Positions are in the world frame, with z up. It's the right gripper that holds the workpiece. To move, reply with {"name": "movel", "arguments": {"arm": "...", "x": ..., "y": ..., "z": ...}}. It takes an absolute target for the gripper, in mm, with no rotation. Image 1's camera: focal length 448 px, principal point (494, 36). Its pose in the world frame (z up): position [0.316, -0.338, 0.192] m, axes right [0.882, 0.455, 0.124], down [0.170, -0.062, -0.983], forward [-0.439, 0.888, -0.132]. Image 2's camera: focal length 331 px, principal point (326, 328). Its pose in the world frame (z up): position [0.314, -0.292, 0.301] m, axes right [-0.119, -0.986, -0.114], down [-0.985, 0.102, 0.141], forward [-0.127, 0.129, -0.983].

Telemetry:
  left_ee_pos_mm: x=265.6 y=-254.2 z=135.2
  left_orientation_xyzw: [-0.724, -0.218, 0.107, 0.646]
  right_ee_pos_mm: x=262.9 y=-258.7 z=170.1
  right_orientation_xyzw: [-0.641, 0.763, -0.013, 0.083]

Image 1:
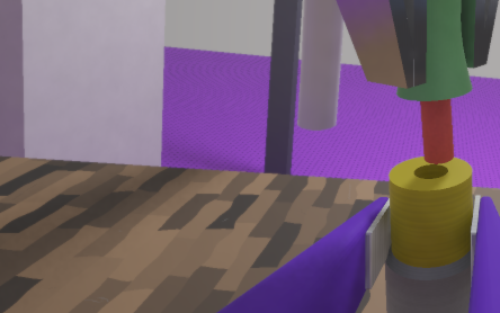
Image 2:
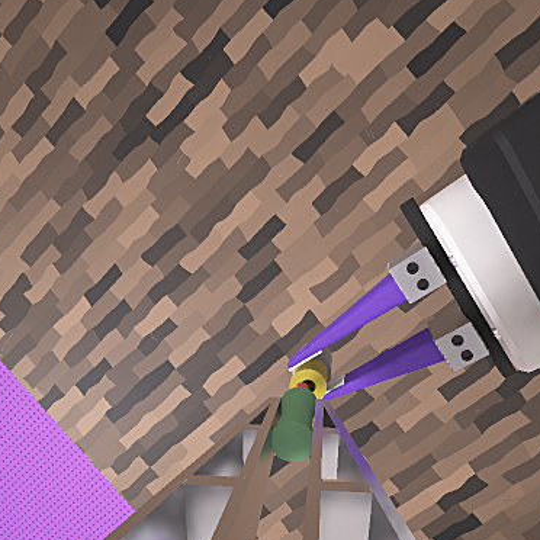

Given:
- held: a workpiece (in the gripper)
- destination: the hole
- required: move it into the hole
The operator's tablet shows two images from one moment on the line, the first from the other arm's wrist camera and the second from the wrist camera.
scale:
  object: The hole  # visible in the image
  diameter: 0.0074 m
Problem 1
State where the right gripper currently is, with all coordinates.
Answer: x=262.9 y=-258.7 z=170.1
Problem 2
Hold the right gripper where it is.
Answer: {"name": "movel", "arguments": {"arm": "right", "x": 262.9, "y": -258.7, "z": 170.1}}
